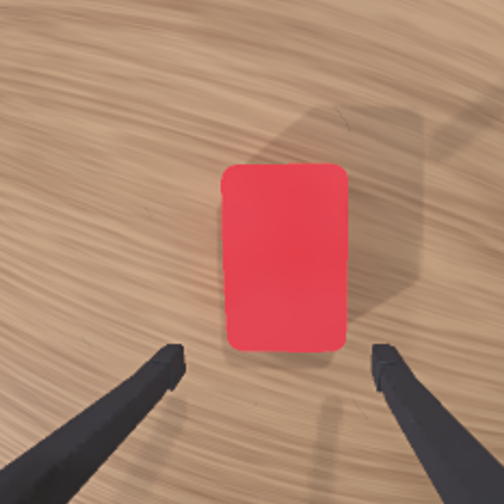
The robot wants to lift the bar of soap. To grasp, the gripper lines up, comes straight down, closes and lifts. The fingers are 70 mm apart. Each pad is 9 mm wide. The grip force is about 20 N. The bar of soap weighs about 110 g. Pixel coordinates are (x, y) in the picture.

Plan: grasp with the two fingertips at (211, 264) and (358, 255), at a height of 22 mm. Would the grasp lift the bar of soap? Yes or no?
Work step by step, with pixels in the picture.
Way in: clear.
The fingers overlap it by 5 mm from their tips.
Width at the pads: 57 mm
Once gripped, the pads press on it head-on.
Weight: about 110 g
Center of mass: (286, 256), 0 mm horizontally from the middle of where it's gripped
The pads can hold that.
Answer: Yes
